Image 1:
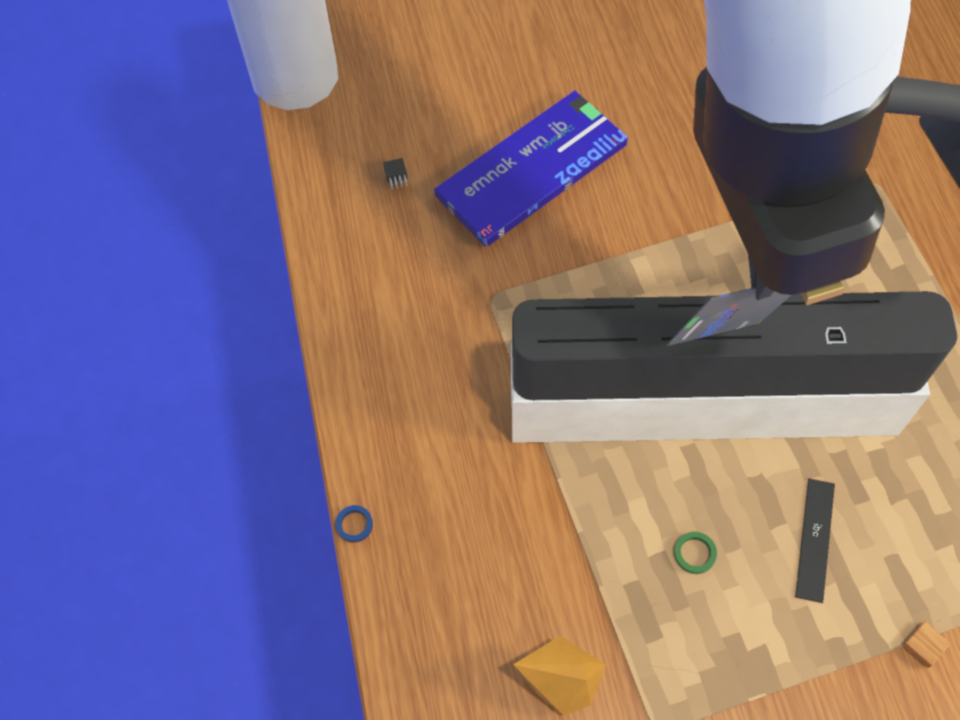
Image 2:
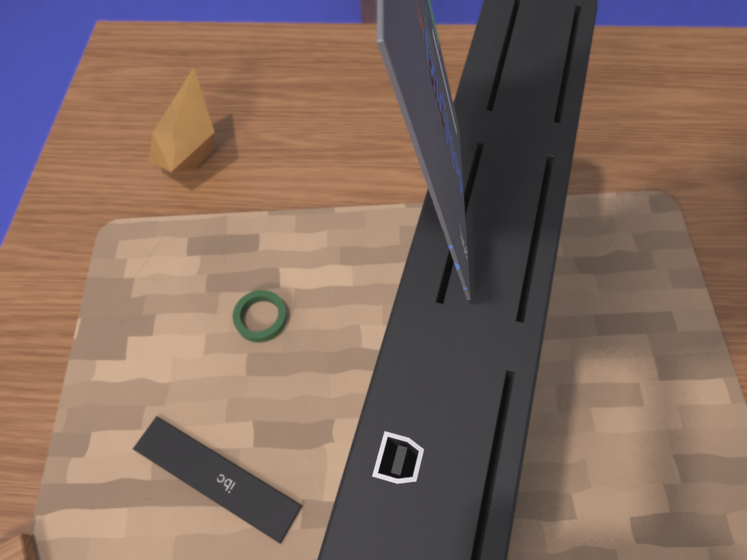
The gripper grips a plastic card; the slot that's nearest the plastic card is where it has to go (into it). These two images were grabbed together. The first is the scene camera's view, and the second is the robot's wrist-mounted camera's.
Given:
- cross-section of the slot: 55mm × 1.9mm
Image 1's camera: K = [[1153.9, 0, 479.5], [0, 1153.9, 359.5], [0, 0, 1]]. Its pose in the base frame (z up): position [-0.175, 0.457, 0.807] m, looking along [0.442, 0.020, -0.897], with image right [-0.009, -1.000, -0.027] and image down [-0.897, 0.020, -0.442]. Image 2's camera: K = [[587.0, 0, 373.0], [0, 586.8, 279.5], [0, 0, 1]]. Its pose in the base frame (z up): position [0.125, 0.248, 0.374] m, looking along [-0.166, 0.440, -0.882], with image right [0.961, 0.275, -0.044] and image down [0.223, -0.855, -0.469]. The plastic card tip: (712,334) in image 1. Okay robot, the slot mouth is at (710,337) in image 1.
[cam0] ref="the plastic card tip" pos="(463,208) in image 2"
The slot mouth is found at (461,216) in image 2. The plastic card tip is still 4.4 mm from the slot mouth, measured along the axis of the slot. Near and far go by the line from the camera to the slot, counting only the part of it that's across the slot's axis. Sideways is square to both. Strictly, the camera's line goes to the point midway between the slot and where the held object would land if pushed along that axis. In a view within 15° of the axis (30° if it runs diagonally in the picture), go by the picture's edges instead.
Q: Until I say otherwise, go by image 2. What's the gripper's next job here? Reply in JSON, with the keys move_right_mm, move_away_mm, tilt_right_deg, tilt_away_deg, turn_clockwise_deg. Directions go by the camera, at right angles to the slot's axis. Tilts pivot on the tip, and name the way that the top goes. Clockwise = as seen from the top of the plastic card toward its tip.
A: {"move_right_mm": 0.0, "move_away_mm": 0.3, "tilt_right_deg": 12, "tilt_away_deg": 6, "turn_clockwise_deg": 15}
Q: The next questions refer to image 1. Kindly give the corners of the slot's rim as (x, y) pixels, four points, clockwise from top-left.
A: (661,337), (759,335), (760,338), (662,340)
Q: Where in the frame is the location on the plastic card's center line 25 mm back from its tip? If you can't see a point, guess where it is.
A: (726,321)
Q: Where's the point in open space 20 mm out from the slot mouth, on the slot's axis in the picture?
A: (716,320)
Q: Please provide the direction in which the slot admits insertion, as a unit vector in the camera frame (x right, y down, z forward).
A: [0.03, 0.44, 0.90]
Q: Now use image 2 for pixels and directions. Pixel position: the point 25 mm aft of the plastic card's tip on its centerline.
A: (448,154)
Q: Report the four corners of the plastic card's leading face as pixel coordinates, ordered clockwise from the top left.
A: (456,133), (459,133), (470,294), (467,295)
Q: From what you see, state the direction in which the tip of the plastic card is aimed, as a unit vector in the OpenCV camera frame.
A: [0.27, 0.41, 0.87]
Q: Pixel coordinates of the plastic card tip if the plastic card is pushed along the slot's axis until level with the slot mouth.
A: (461,217)
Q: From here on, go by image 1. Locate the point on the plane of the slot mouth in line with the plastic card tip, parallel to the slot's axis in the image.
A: (711,337)
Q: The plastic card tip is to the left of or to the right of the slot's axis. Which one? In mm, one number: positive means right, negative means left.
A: 0
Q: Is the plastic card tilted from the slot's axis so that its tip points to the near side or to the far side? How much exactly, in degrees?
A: 9 deg to the far side
